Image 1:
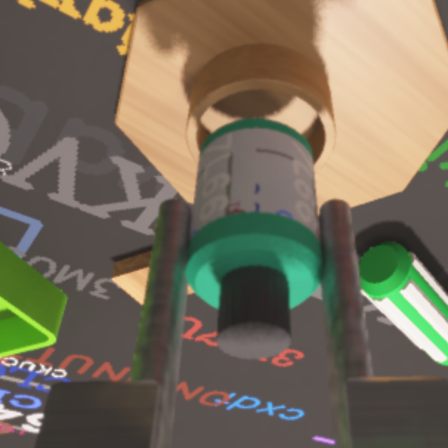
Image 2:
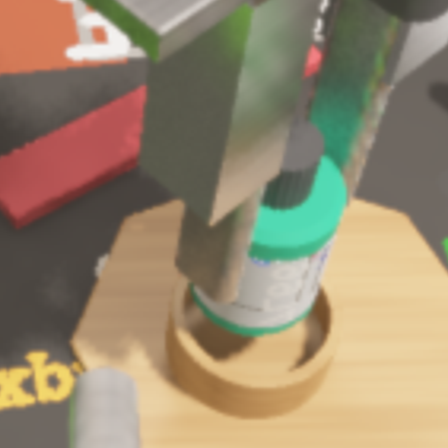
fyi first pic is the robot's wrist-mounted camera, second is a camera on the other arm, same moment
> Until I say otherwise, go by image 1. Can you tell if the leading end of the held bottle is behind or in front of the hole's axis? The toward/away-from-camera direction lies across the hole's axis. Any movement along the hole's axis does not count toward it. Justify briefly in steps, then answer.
Image 1: leading end at (256, 155), hole at (261, 140)
Image 2: leading end at (250, 286), hole at (257, 310)
Let g be the gap along the axis, d the offset away from image 1's camera, and s the offset to the right in image 1
s ≈ -1.2 mm
In image 1 it looks 3.6 mm out along the axis: 0.68 g + 0.74 d = 3.6
In image 2 it looks 4.5 mm out along the axis: 0.55 g - 0.43 d + 0.72 s = 4.5
Solving: g = 7.9 mm, d = -2.4 mm
Answer: In front
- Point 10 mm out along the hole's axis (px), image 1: (261, 168)
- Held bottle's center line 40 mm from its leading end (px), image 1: (254, 301)
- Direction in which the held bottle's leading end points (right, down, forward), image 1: [-0.03, -0.71, 0.71]
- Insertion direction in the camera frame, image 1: [-0.03, -0.71, 0.71]
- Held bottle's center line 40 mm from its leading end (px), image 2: (280, 170)
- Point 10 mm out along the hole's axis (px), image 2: (264, 285)
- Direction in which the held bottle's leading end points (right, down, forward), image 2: [-0.04, 0.54, 0.84]
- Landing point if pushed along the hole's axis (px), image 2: (245, 306)
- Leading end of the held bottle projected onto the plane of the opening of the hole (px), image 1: (256, 133)
